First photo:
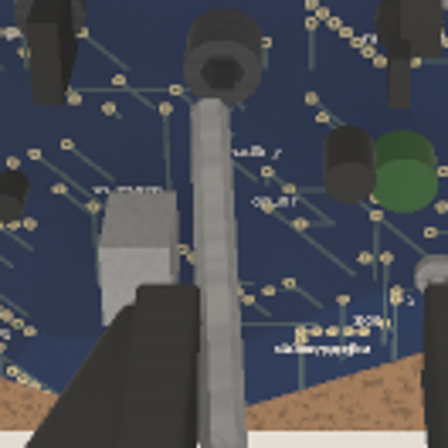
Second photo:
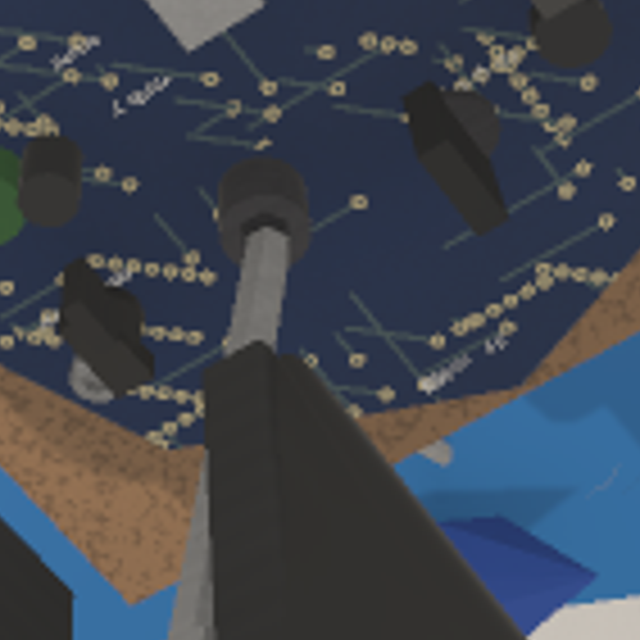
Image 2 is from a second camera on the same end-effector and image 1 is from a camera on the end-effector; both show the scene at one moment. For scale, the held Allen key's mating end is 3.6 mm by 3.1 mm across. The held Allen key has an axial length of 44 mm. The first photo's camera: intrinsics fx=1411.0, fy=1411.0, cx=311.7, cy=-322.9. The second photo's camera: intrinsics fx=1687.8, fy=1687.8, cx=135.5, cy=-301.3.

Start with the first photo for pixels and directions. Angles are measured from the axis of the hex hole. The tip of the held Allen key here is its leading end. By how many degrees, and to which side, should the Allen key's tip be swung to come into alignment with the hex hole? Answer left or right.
6 degrees, right
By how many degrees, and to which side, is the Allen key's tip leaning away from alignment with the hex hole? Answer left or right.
6 degrees, left
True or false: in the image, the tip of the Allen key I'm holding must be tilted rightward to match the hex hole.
True
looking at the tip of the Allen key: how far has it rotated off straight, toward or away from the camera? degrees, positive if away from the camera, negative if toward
-8°
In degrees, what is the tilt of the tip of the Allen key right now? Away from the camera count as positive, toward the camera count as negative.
-8°
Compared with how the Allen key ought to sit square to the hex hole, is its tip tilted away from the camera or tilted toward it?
Toward it
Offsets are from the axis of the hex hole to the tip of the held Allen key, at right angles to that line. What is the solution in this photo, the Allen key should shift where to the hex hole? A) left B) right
B
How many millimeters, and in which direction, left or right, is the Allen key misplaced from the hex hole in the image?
0.9 mm, left
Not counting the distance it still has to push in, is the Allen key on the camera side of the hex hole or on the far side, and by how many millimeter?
On the far side, 1.5 mm.
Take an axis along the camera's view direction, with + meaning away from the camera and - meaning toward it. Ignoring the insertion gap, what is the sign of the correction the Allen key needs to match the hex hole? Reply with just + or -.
-
